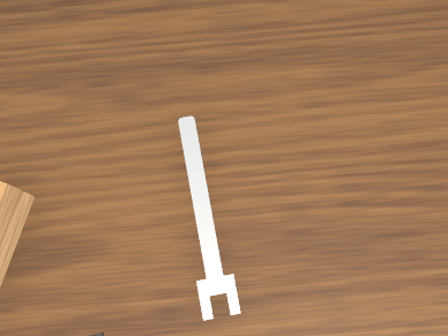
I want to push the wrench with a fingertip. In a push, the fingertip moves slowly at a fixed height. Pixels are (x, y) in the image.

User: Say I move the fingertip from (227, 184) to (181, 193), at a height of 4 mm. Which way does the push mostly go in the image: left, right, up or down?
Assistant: left

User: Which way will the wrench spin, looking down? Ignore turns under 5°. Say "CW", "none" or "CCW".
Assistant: CCW
